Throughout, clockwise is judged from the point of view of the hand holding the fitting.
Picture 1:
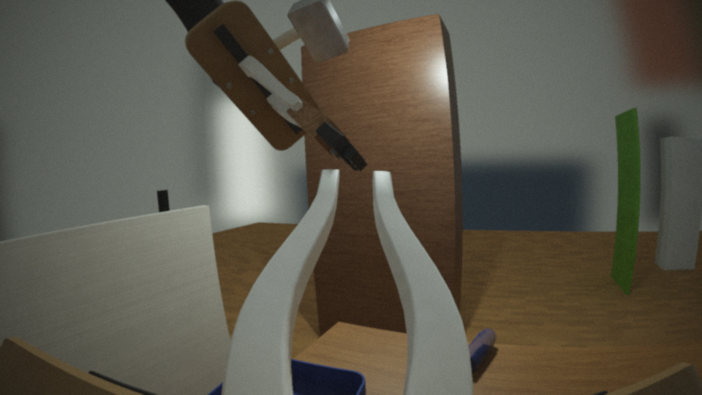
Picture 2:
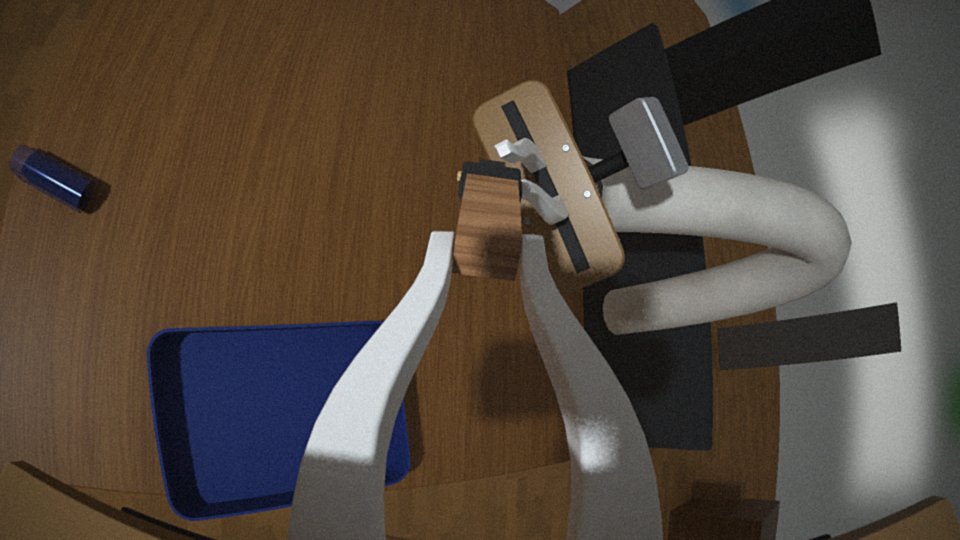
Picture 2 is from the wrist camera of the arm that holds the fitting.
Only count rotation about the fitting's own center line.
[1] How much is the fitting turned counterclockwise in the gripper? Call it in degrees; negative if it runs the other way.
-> -6

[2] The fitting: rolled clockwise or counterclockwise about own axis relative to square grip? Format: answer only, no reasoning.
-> clockwise

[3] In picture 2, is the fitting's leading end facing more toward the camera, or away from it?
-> away
